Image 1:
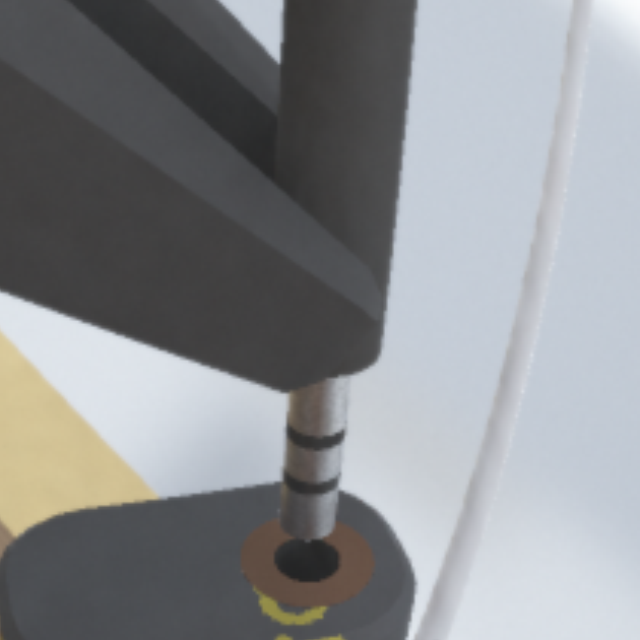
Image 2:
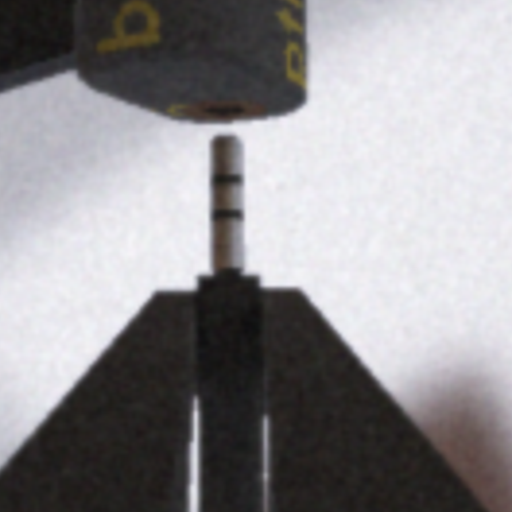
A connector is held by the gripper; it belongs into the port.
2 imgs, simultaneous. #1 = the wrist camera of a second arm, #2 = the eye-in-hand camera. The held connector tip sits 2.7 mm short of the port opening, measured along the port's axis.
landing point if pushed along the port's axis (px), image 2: (225, 109)
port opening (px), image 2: (224, 110)
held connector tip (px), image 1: (306, 527)
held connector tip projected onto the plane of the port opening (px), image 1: (303, 557)
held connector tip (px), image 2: (225, 135)
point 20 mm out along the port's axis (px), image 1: (332, 295)
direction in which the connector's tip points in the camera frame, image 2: [-0.02, -0.99, 0.13]
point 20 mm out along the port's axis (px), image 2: (227, 308)
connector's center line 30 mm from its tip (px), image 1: (345, 76)
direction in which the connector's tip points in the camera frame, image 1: [-0.02, 0.91, 0.42]
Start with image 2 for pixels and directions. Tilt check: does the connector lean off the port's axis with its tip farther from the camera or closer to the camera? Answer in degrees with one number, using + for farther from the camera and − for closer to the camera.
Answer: 0
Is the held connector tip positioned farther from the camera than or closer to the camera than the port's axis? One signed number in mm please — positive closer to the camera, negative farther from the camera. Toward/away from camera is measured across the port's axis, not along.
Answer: 0.3
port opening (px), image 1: (307, 559)
